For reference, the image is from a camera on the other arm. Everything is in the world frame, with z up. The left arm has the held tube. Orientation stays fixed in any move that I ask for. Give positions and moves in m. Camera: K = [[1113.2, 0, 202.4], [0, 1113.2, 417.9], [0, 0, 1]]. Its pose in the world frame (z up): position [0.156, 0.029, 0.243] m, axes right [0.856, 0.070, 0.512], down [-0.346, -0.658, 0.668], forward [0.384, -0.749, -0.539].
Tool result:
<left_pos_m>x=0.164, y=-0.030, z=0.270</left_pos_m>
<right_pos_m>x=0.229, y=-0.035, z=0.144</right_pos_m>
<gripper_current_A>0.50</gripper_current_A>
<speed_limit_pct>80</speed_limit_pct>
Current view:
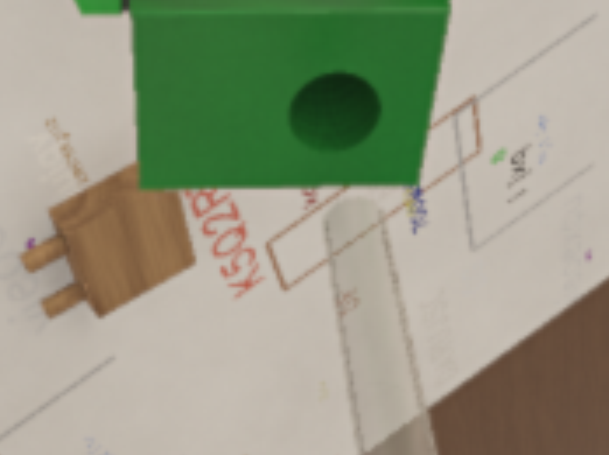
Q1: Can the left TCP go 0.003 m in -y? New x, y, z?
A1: x=0.164, y=-0.033, z=0.270

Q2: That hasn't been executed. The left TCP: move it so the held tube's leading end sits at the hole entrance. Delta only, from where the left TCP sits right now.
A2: x=0.008, y=0.001, z=-0.014

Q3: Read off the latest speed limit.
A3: 80%
